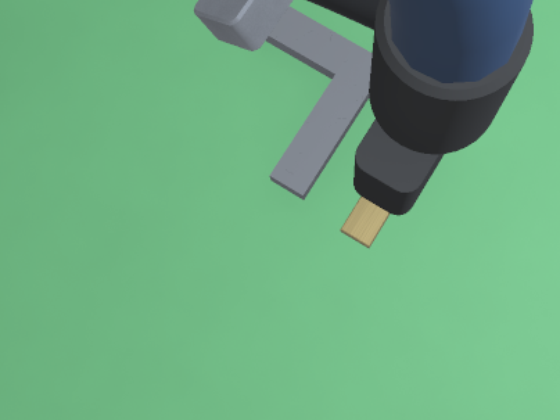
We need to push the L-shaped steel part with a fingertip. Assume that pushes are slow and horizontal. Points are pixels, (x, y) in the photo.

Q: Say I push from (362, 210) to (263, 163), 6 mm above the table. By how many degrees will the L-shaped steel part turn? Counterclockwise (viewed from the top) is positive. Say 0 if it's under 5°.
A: -26
